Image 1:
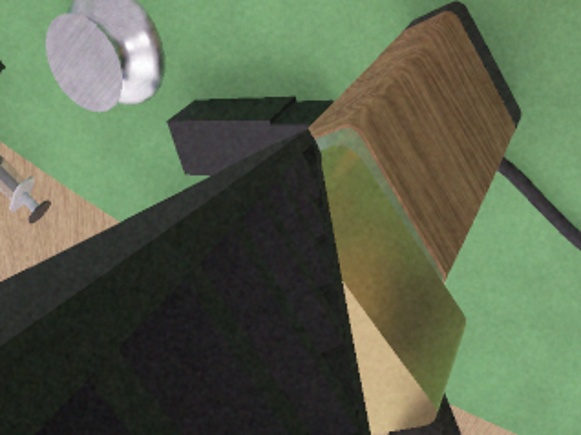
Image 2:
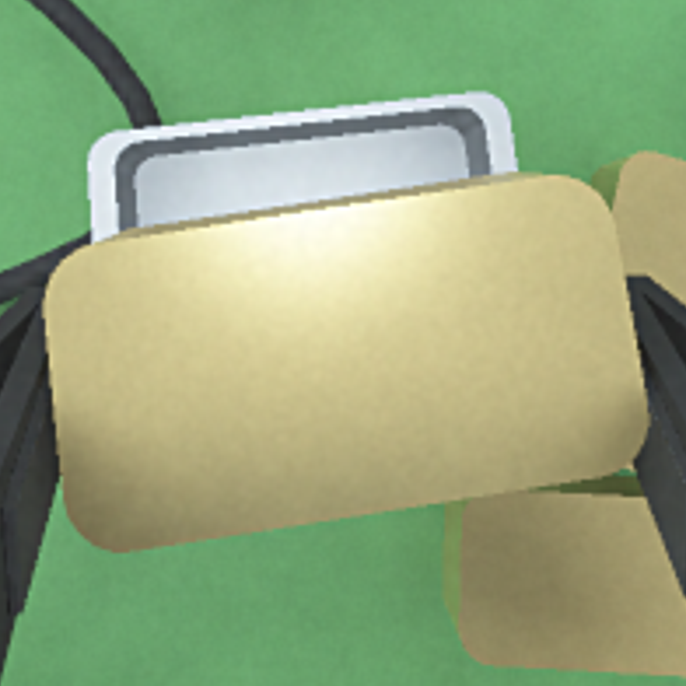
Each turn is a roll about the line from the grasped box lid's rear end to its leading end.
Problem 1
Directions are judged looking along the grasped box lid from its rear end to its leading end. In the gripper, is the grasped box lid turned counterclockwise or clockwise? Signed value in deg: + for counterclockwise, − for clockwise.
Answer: +7
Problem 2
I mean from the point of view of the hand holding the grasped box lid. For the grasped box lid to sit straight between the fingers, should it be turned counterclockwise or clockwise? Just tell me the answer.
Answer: Clockwise
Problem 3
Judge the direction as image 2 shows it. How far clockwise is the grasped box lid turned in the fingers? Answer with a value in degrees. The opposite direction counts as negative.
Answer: -7
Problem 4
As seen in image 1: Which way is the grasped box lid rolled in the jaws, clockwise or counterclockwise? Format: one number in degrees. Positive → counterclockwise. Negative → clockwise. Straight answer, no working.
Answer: +7
